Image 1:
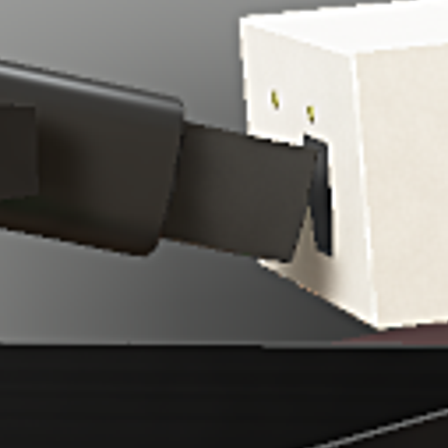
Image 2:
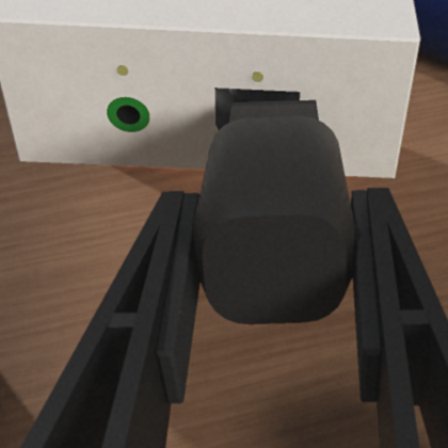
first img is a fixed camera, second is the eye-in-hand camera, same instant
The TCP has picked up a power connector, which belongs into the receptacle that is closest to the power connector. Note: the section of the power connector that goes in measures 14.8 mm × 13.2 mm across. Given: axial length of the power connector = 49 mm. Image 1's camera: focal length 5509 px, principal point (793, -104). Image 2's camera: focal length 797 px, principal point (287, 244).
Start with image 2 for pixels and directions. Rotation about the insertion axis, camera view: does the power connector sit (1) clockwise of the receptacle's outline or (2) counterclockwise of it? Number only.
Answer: 2
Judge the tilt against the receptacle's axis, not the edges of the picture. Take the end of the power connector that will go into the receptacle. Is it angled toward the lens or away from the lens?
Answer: Away from the lens
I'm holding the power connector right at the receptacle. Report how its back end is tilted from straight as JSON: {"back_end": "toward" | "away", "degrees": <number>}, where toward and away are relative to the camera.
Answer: {"back_end": "toward", "degrees": 18}
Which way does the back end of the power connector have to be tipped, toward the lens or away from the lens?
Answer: Away from the lens
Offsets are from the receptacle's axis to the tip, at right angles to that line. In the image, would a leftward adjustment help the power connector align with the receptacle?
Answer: Yes
